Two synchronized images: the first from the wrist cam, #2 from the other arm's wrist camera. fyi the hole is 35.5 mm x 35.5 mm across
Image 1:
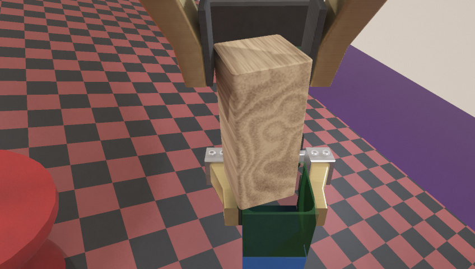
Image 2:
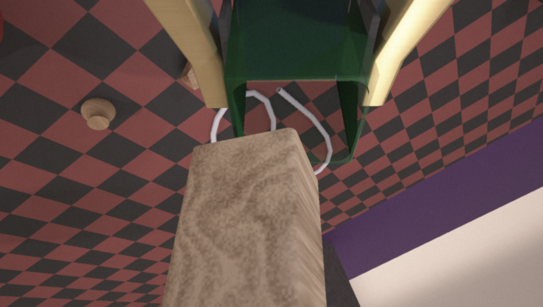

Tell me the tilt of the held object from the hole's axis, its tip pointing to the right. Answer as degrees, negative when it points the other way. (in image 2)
1.6
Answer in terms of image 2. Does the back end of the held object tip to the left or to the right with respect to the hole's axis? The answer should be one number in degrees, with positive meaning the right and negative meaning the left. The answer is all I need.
-1.6
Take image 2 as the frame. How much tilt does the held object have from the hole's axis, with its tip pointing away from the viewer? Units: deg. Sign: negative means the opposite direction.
-0.1
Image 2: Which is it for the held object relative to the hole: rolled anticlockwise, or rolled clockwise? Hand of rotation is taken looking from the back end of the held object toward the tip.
Anticlockwise
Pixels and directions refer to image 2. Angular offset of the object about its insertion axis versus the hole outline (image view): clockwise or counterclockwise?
counterclockwise
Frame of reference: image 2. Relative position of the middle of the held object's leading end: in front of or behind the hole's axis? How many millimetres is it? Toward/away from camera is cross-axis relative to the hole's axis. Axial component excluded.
6 mm behind
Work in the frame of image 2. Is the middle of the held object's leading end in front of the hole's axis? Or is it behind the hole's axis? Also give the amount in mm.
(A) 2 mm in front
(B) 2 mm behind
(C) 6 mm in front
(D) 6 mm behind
D
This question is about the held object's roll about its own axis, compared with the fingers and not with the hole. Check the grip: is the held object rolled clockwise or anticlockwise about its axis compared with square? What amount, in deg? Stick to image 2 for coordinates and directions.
17.9 deg anticlockwise
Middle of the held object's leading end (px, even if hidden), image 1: (257, 181)
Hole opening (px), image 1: (276, 184)
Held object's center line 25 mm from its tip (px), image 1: (258, 144)
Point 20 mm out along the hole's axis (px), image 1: (279, 158)
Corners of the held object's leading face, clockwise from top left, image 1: (224, 170), (271, 158), (294, 194), (240, 210)
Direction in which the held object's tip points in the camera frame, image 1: [0.04, 0.79, 0.62]
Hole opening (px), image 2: (297, 128)
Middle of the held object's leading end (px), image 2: (259, 165)
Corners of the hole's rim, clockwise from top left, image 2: (229, 82), (373, 80), (347, 161), (242, 163)
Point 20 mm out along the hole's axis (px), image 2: (301, 188)
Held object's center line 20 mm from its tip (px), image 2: (256, 230)
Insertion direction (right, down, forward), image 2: [0.00, -0.81, 0.58]
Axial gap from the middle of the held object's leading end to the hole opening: 9 mm
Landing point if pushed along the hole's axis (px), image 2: (260, 141)
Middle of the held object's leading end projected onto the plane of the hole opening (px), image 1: (257, 193)
